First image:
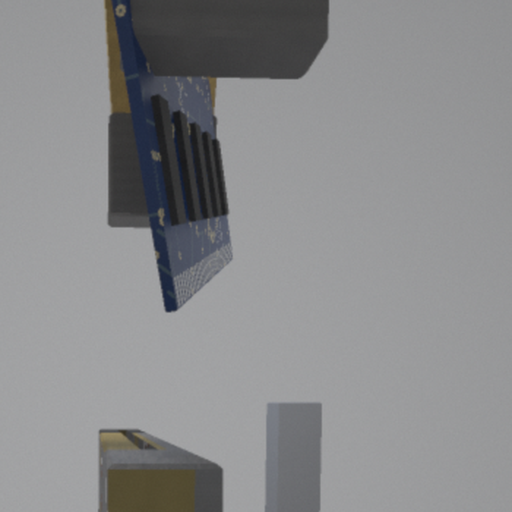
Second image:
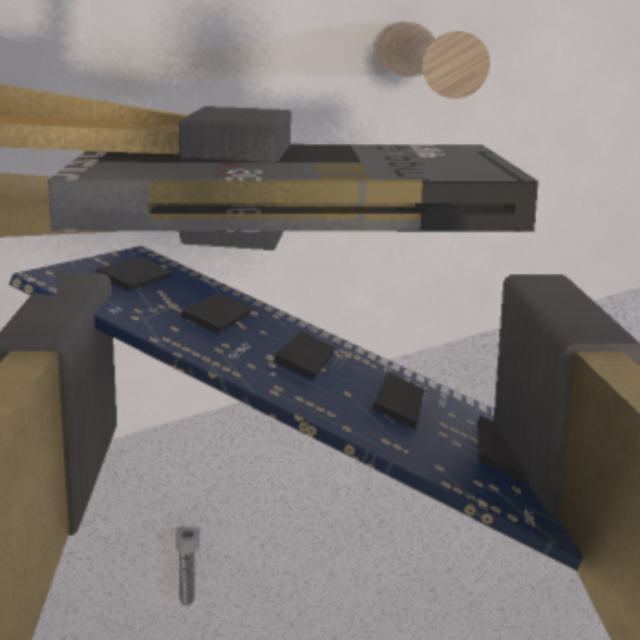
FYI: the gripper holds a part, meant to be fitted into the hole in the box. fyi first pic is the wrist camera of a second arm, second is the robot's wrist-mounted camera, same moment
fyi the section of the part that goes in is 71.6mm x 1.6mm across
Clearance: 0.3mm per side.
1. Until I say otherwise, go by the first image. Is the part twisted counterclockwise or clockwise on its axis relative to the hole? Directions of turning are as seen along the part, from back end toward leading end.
clockwise
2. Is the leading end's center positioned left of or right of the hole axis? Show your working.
Leading end at [209, 278], hole at [131, 436]
Gap along the axis ≈ 28.4 mm
Pushed straight in, it lands at [207, 437]
Its miss has a component of 76.9 px right
Scale that way ≈ 5.5 px/mm
Offset = 76.9 / 5.5 = 14.0 mm
Answer: right
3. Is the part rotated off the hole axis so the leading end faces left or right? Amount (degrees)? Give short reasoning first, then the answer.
Leading end at [209, 278]
30 mm back along its center line: [182, 93]
If it were straight, that would be at [211, 107]
The difference has a component of 31.2 px left
At about 5.91 px/mm, that's 31.2 / 5.91 = 5.3 mm
Its back end leans asin(5.3 / 30) = 10° that way, so its leading end points right
Answer: right, 10 deg
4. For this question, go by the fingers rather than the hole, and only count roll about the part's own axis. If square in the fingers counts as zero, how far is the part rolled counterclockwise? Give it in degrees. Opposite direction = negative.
-22
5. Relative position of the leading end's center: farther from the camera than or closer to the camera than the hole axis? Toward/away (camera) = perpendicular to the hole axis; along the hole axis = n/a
closer
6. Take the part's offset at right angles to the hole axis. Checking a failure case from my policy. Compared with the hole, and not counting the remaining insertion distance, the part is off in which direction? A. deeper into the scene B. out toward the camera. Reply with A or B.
B
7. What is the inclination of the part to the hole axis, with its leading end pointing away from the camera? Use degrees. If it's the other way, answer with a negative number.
17
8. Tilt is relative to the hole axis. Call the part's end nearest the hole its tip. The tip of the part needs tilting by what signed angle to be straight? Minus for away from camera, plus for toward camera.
+17°
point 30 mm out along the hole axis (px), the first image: [132, 272]
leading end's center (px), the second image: [327, 336]
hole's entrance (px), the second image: [331, 208]
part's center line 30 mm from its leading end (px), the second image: [282, 388]
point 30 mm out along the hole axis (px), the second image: [347, 259]
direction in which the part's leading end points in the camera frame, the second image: [0.26, 0.01, 0.97]
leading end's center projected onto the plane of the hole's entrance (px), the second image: [317, 274]
